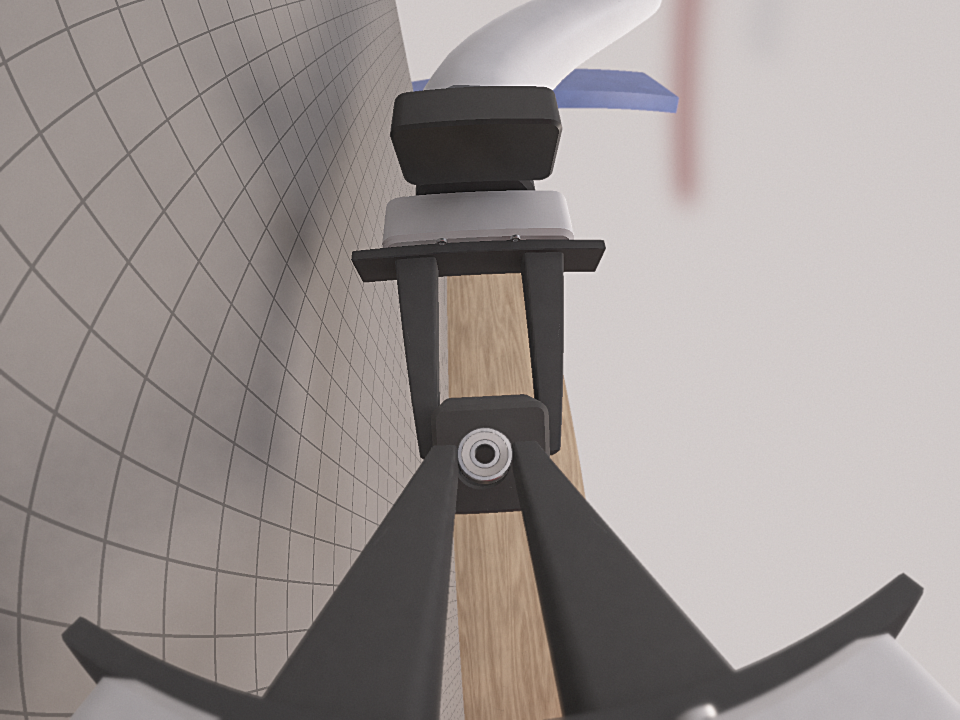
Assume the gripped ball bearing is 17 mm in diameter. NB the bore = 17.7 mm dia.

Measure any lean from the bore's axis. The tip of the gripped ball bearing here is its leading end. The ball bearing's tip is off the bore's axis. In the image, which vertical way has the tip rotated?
Down

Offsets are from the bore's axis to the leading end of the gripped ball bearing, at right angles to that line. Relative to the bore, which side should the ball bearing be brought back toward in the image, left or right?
Left

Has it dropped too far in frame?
No

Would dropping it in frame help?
Yes

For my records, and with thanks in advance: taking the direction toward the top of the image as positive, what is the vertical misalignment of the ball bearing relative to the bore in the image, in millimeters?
+4 mm
